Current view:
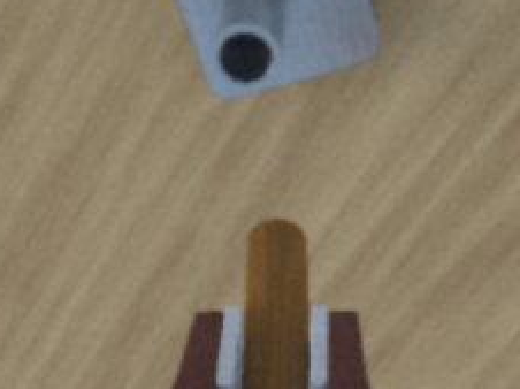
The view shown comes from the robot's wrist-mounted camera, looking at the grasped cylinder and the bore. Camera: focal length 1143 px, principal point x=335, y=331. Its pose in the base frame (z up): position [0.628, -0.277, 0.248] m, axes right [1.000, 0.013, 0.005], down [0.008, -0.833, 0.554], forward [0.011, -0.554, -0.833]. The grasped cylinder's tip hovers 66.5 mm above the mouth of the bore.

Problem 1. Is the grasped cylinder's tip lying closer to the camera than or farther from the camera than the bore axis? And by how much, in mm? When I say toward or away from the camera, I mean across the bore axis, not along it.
0.9 mm farther
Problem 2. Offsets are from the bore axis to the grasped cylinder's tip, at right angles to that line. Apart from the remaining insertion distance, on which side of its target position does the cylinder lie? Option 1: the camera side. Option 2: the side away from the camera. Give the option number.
2
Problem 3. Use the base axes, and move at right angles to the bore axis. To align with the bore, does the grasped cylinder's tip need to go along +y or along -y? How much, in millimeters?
2.1 mm +y
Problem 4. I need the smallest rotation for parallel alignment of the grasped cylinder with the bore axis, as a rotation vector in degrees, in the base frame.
[-9, -2, 0]
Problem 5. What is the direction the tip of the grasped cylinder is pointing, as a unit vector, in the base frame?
[-0.03, 0.16, -0.99]
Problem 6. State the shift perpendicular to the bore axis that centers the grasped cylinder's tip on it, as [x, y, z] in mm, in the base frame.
[-8.5, 2.1, 0.0]
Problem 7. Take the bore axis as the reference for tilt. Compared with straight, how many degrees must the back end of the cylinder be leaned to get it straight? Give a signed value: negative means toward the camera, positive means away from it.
-9.1°
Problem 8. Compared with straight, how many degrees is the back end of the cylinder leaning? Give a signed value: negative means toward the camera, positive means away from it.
+9.1°
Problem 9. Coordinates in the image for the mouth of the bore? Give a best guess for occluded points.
x=245, y=59
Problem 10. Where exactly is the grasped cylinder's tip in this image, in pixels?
x=277, y=239
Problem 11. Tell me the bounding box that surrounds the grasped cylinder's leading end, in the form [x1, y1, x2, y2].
[252, 220, 301, 258]
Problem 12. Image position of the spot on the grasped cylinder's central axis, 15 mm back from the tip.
x=276, y=309
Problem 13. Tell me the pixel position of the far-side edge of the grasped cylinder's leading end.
x=274, y=258
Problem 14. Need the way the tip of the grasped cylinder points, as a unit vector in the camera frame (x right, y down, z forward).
[-0.04, -0.68, 0.73]
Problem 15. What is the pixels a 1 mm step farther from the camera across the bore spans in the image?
5.0
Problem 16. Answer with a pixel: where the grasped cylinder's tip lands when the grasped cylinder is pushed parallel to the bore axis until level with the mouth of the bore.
x=290, y=70
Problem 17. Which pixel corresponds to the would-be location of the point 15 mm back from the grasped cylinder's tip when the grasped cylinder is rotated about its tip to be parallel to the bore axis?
x=272, y=294
